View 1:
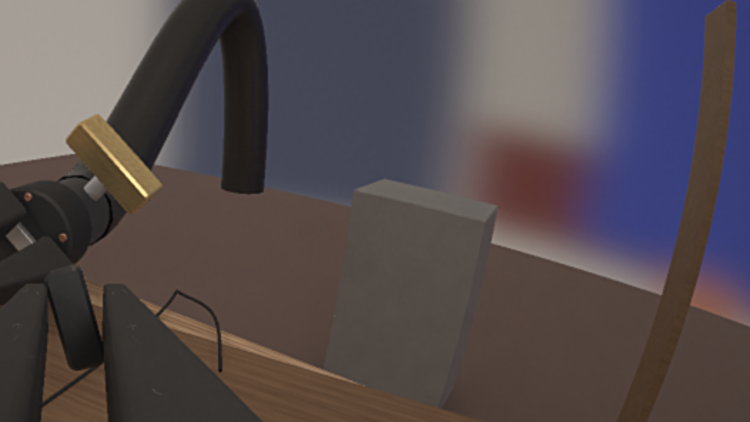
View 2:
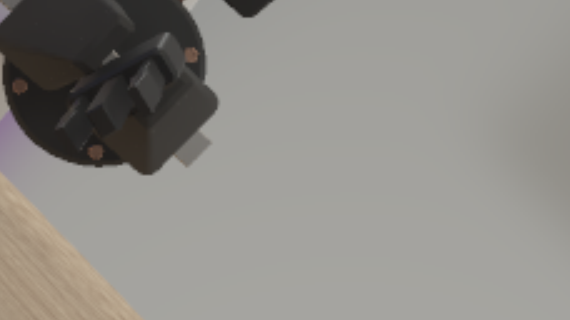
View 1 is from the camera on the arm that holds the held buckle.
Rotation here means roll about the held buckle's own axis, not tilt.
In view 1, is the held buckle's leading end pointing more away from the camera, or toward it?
away
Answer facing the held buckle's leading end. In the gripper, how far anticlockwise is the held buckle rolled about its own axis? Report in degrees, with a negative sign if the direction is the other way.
-16
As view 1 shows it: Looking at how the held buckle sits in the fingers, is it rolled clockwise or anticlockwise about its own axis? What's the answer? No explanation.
anticlockwise
